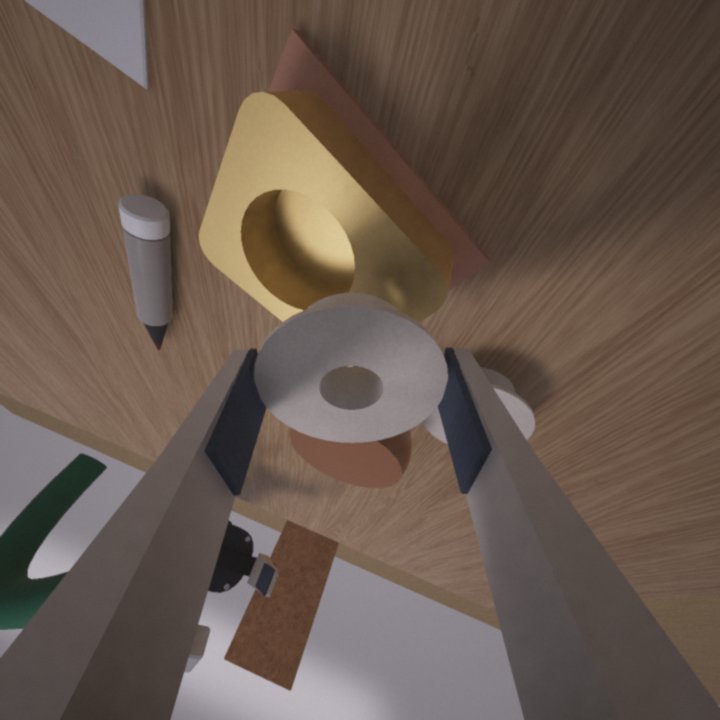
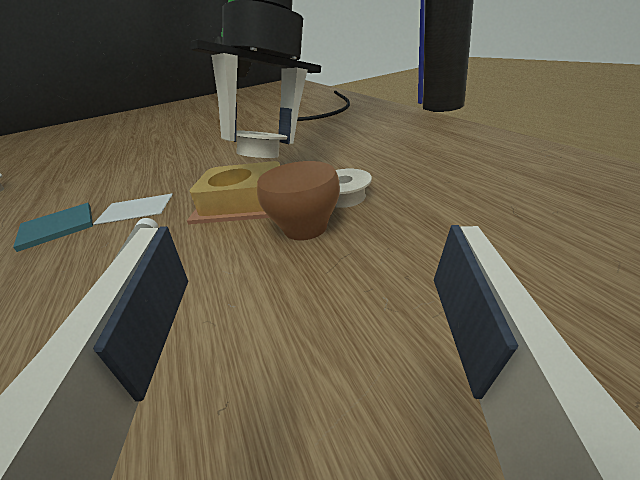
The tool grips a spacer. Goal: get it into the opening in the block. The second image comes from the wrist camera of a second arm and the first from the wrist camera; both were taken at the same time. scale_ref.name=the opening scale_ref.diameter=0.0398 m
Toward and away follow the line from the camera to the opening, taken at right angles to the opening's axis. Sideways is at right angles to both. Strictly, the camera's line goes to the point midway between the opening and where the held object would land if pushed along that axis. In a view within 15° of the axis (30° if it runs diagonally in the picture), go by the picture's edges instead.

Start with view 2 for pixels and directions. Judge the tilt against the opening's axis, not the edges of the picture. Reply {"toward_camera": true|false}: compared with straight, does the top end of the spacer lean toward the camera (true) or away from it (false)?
{"toward_camera": false}

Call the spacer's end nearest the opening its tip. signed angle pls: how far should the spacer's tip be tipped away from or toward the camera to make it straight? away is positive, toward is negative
+9°

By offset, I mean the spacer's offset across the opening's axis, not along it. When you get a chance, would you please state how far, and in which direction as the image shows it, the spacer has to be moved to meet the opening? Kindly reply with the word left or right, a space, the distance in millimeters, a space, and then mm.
left 28.9 mm

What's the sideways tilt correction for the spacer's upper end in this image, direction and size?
Left, 16°

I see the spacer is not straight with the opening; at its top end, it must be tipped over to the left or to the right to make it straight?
It must be tipped to the left.
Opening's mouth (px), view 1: [296, 259]
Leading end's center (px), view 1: [352, 346]
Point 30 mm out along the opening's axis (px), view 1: [241, 309]
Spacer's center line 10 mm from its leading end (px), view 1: [351, 369]
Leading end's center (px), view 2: [257, 154]
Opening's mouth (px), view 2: [229, 177]
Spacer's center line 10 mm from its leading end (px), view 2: [258, 142]
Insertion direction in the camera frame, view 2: [0.13, 0.83, 0.54]
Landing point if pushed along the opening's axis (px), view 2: [262, 172]
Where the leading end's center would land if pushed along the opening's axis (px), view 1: [368, 315]

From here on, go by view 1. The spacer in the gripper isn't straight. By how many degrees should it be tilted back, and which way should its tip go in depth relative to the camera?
13°, tip toward the camera
